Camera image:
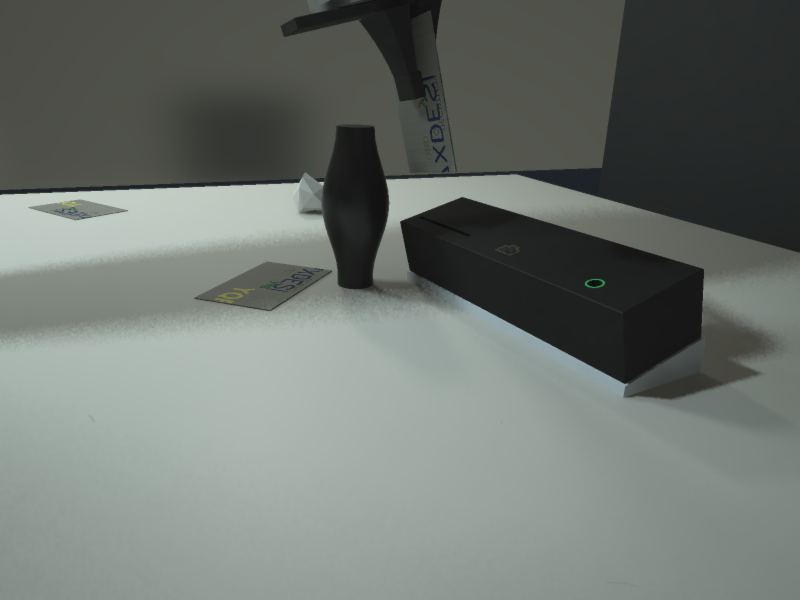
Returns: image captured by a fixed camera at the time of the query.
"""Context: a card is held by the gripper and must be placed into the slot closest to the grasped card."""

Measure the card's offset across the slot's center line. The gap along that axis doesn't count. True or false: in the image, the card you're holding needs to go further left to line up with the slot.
False
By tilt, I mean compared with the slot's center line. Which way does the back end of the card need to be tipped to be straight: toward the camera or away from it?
The back end needs to be tipped toward the camera.
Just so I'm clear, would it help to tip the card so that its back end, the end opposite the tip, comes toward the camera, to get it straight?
Yes
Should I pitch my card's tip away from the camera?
Yes.
